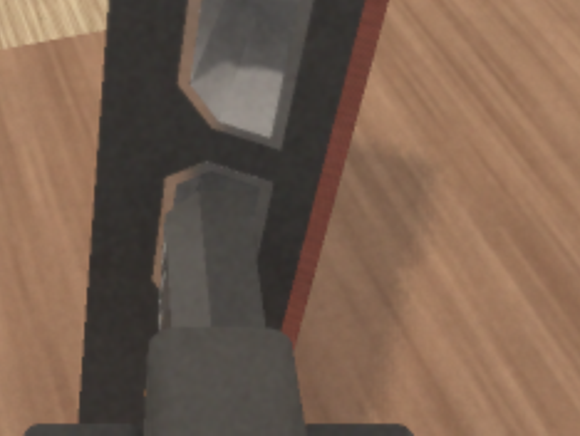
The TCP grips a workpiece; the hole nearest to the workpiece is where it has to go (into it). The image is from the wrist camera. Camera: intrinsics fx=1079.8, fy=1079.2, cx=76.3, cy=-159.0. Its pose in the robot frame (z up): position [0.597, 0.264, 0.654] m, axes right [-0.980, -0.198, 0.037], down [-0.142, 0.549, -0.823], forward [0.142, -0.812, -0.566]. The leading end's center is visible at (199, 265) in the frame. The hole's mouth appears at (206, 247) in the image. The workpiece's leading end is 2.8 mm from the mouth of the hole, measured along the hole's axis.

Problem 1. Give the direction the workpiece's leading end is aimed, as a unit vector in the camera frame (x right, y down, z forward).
[0.02, -0.54, 0.84]

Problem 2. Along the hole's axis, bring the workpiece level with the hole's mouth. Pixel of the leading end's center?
(206, 243)

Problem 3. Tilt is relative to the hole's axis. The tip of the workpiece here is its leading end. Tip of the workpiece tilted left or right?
Left

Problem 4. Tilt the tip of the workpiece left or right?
Right

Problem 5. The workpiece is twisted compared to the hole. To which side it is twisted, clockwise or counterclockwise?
Counterclockwise

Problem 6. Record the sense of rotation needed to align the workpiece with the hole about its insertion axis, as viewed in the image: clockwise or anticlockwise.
clockwise

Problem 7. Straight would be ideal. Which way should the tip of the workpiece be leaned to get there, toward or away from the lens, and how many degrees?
Toward the lens, 4°

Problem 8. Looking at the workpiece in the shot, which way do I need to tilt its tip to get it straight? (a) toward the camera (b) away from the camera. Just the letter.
a

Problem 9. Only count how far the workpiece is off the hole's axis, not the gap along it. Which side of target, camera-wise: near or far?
Near.

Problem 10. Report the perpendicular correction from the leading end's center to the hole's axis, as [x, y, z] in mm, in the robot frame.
[-0.1, 0.0, -0.7]

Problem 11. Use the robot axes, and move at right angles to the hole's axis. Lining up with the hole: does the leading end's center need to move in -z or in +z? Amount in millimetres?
-z, 0.7 mm

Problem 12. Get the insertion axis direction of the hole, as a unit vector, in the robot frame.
[-0.17, -0.98, 0.00]

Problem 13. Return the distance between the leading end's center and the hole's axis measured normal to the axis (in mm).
0.7 mm
